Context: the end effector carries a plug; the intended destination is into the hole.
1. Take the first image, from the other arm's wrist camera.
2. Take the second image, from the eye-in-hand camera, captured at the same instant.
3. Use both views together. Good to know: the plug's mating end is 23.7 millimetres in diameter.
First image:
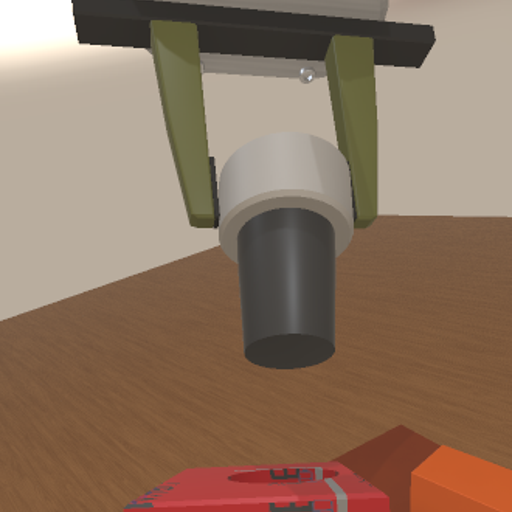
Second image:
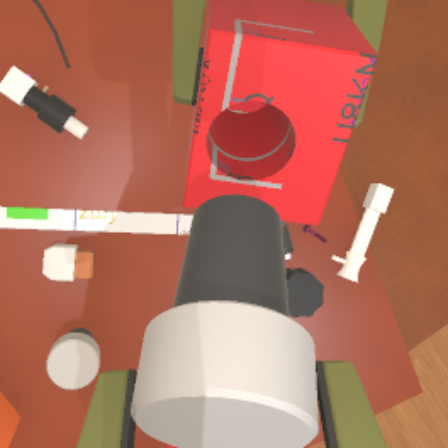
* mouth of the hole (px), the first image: (282, 475)
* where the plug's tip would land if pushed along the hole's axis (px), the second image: (234, 166)
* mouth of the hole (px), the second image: (250, 143)
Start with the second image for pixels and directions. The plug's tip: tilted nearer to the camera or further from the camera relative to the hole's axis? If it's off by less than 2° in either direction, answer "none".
nearer
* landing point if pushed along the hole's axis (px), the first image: (295, 470)
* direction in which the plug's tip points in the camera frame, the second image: [0.10, -0.76, 0.64]
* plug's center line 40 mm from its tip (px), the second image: (225, 392)
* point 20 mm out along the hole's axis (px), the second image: (254, 182)
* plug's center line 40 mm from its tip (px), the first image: (284, 205)
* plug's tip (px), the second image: (236, 224)
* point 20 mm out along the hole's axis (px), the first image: (278, 382)
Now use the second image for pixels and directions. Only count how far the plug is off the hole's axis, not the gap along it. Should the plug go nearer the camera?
Yes
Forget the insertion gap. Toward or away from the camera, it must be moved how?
Toward the camera
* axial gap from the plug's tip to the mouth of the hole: 27.1 mm
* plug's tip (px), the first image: (289, 353)
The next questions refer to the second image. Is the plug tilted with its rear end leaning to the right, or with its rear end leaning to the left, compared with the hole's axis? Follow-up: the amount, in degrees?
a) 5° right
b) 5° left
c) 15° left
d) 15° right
b
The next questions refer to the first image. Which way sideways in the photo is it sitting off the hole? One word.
right
